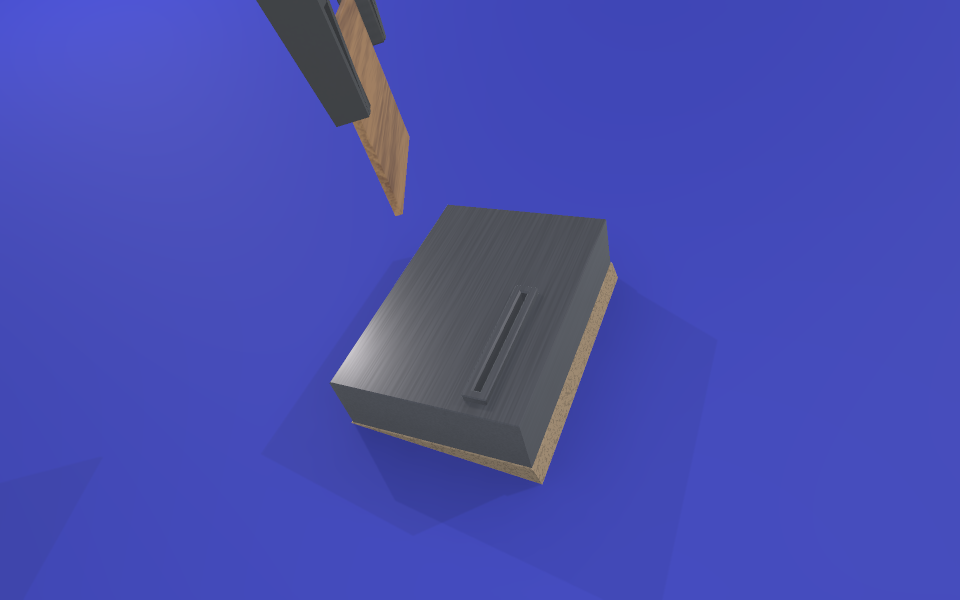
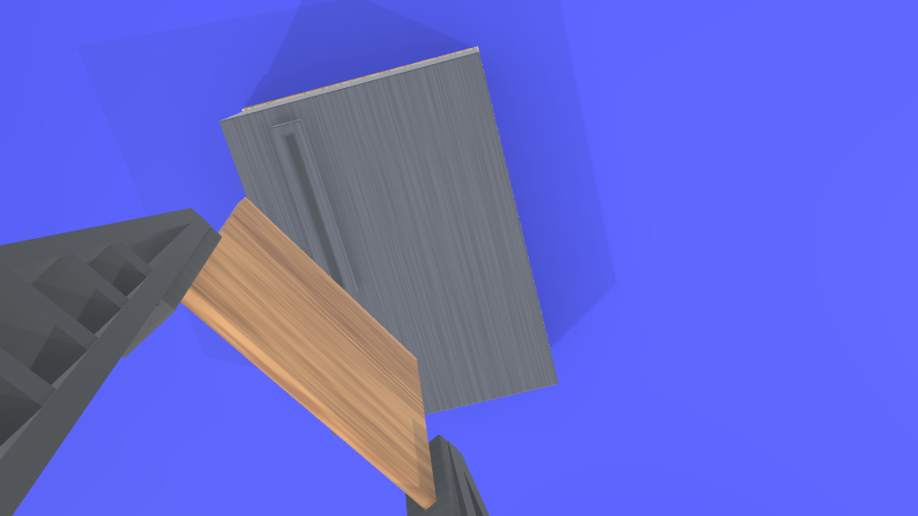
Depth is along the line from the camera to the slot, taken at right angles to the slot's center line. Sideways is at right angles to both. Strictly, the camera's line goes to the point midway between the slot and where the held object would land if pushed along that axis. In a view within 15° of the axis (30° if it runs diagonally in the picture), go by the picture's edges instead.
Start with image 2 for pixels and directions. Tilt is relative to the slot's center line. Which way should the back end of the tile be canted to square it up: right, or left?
It should be canted left.
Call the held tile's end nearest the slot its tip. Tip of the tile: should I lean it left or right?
Right.
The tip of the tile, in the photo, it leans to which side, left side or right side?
left
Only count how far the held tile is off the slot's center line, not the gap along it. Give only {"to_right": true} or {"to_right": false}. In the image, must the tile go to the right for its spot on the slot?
{"to_right": false}
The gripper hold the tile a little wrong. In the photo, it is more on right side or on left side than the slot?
Right side
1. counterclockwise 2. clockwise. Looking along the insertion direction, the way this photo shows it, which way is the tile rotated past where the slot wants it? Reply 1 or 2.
1
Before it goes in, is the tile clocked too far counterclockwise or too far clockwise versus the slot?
counterclockwise
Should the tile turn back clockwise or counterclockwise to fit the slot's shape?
clockwise
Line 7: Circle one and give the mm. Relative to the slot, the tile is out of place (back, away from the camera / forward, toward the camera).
Forward, toward the camera, 12.9 mm
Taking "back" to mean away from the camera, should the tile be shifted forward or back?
back
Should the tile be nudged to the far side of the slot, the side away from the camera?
Yes
